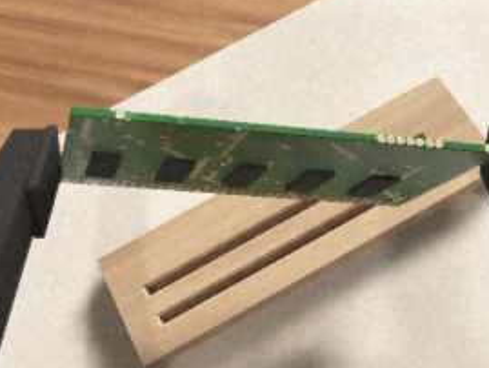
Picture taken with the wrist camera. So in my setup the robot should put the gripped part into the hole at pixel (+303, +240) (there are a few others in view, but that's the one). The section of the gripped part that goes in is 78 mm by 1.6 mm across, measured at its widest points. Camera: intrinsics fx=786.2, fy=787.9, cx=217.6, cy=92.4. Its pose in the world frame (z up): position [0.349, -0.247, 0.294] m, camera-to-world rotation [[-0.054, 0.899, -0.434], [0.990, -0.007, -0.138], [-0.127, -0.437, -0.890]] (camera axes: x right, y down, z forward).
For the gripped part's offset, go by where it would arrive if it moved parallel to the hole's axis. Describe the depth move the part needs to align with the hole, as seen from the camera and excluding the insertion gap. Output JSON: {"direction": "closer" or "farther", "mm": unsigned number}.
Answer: {"direction": "closer", "mm": 7.8}
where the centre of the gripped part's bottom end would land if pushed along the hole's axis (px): (245, 221)

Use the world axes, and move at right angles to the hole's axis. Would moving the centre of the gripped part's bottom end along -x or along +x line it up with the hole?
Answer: +x
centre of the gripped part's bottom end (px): (235, 191)

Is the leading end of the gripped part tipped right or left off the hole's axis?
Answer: left

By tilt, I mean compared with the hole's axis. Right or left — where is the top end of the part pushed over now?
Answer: It is pushed over to the right.

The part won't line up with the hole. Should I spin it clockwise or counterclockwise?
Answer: Spin it 28° counterclockwise.

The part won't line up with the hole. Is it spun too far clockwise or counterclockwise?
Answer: It's spun 28° too far clockwise.

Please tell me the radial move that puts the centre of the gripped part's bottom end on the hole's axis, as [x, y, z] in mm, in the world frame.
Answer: [4.5, 14.5, 0.0]
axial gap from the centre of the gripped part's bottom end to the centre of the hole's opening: 22.7 mm

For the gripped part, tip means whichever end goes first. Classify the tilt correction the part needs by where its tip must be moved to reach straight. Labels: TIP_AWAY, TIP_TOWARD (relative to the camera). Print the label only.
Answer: TIP_TOWARD
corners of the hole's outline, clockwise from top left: (162, 313), (434, 162), (439, 169), (166, 321)

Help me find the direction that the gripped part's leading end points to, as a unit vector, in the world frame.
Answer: [-0.06, -0.37, -0.93]
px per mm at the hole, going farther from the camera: 4.1
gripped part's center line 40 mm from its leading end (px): (294, 137)
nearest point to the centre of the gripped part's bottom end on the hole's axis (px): (300, 212)
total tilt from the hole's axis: 22°
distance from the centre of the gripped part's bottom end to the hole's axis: 15.2 mm
